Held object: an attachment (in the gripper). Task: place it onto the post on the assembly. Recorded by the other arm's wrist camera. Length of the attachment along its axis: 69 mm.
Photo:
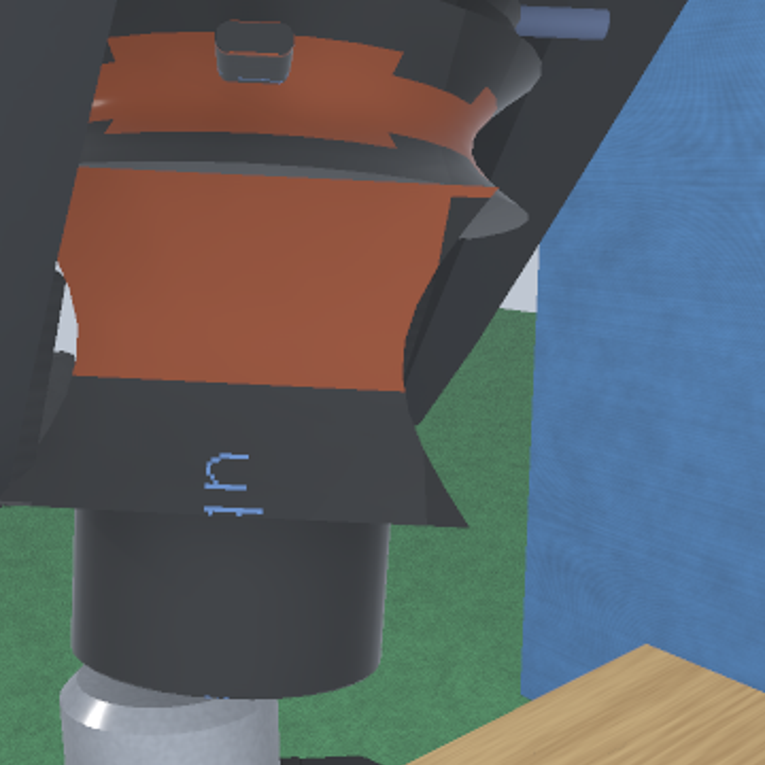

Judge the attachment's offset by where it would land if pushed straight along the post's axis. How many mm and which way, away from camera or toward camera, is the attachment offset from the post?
3.4 mm toward the camera.
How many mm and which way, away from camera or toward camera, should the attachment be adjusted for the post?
3.4 mm away from the camera.
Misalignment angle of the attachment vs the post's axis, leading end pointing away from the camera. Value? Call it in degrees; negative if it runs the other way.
-4.4
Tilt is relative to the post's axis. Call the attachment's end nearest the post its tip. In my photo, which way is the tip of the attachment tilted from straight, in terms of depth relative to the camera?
Toward the camera
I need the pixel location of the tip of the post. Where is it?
(167, 669)
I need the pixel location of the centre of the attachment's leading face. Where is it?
(226, 648)
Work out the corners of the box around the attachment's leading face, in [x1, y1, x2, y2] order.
[71, 610, 380, 700]
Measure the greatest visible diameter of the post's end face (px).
181 px
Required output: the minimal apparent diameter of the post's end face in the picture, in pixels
69 px
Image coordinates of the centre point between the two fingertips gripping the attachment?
(215, 458)
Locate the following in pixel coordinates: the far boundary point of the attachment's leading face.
(219, 610)
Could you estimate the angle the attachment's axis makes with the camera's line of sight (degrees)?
73.6°
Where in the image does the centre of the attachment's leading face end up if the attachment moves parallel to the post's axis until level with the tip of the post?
(227, 678)
